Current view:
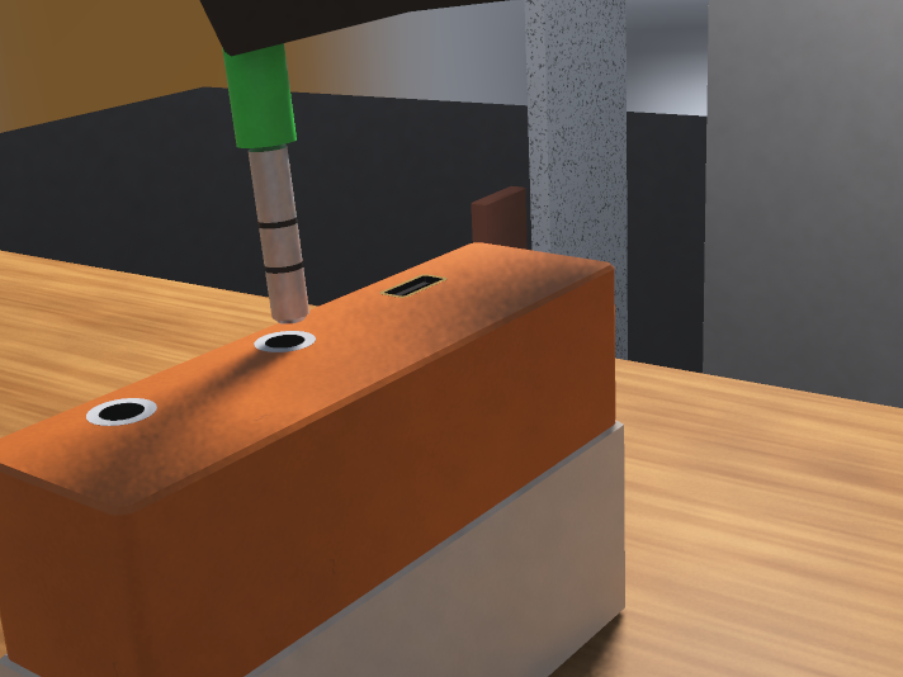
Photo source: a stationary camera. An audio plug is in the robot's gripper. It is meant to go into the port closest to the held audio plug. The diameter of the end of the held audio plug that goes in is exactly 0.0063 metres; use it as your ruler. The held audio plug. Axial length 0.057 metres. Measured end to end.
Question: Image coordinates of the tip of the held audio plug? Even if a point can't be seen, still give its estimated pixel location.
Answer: [291, 320]
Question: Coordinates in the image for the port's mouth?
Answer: [284, 341]
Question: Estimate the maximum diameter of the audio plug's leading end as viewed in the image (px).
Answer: 26 px
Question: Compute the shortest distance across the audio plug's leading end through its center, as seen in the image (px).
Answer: 7 px
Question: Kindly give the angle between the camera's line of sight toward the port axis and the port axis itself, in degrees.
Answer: 70.6 deg
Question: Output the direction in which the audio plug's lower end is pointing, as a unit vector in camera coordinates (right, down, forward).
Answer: [0.10, 0.95, 0.29]
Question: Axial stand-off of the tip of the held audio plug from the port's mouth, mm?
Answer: 3.1 mm
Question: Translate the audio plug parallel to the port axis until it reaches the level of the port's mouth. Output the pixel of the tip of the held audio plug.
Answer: [293, 337]
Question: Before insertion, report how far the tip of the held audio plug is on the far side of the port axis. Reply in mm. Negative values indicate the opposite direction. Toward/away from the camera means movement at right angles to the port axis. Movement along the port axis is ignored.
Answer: 1.7
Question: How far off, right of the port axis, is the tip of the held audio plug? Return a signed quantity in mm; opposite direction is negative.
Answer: 1.4
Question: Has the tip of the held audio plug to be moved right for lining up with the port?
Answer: No
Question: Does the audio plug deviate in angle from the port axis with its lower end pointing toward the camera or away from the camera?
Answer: Toward
